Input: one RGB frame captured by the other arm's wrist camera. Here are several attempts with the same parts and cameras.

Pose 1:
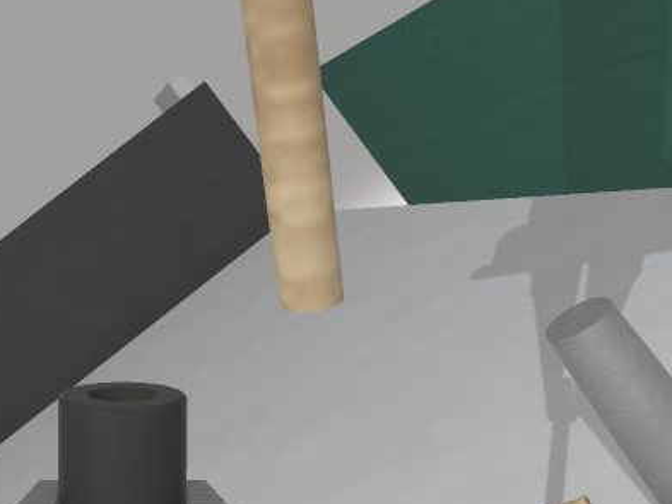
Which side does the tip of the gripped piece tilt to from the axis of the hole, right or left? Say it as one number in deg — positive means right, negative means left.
9
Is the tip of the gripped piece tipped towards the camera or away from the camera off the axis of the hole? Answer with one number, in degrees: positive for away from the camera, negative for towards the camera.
15

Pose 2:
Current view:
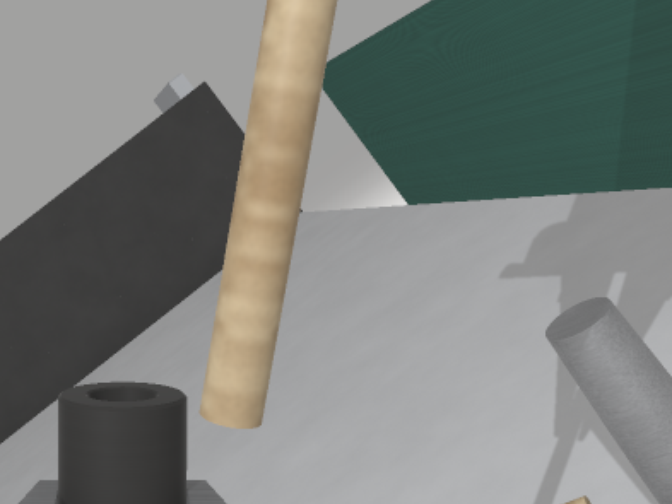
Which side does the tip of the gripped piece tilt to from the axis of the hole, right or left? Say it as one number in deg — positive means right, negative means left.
-8
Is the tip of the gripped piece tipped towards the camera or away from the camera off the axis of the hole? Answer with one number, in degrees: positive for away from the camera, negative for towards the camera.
6

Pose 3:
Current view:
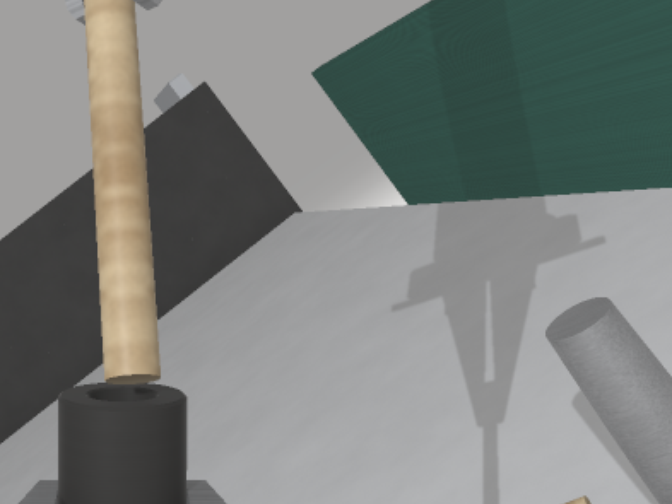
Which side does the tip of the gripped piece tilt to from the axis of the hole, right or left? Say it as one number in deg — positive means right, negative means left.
3
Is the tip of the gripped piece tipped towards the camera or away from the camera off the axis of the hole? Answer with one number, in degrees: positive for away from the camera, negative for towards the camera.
-21

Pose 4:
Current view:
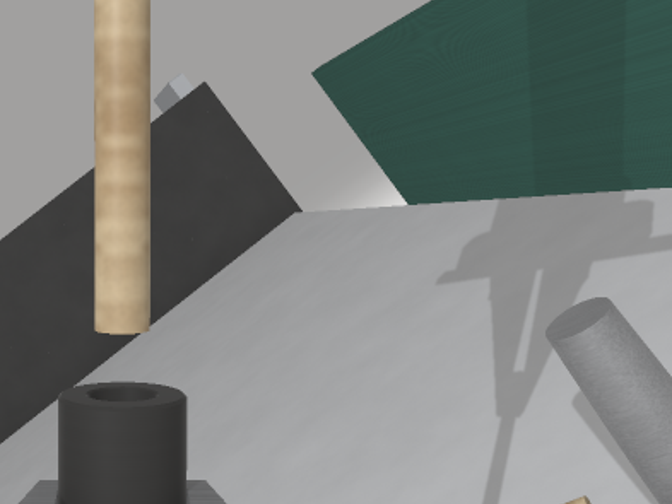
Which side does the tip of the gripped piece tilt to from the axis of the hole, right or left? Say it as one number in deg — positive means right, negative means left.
0
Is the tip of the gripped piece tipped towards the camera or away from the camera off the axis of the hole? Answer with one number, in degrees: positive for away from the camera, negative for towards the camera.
0

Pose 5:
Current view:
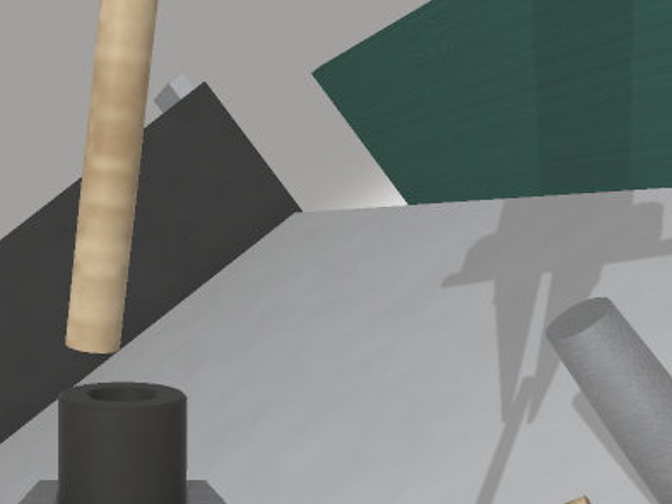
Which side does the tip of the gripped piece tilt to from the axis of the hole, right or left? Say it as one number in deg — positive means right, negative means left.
-6
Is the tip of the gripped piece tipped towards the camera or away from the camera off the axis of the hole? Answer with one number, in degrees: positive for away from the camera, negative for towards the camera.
5
